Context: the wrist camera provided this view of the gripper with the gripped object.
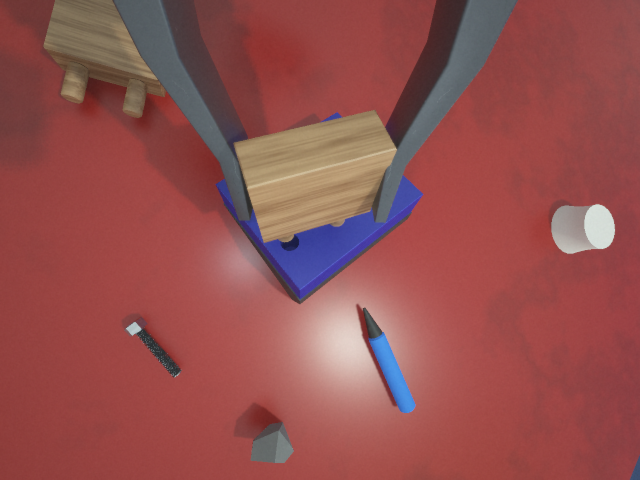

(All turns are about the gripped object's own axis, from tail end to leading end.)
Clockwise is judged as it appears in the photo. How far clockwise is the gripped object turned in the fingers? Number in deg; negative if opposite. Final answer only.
-20

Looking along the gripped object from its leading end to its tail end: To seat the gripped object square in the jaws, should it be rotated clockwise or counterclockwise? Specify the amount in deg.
Counterclockwise, 20°

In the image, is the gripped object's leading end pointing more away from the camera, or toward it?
Away

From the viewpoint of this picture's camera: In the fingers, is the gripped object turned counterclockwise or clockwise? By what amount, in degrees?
Counterclockwise, 20°
